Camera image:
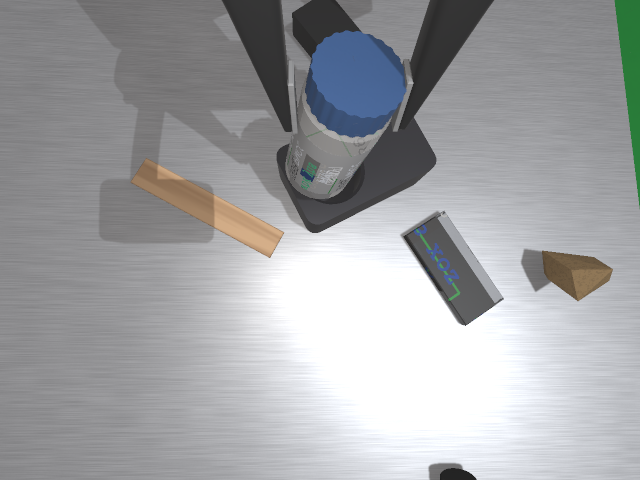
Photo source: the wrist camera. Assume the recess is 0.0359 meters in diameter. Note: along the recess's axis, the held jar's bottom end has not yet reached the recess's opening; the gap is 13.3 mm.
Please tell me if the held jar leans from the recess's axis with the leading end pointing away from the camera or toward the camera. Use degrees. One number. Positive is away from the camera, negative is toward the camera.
-7

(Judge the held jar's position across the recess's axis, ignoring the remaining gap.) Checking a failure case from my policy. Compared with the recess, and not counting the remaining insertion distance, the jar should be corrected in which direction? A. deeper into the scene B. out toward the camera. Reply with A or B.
A

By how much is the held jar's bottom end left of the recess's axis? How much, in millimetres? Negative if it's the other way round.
7.5

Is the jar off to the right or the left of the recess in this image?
The left

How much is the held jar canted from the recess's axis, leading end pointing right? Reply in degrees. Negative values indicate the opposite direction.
-7
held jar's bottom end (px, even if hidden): (317,169)
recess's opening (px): (330,170)
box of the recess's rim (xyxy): [300, 141, 361, 201]
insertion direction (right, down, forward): [-0.05, 0.13, 0.99]
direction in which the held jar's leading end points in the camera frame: [-0.20, 0.23, 0.95]
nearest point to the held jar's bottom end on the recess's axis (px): (333,162)
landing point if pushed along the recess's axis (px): (316,177)
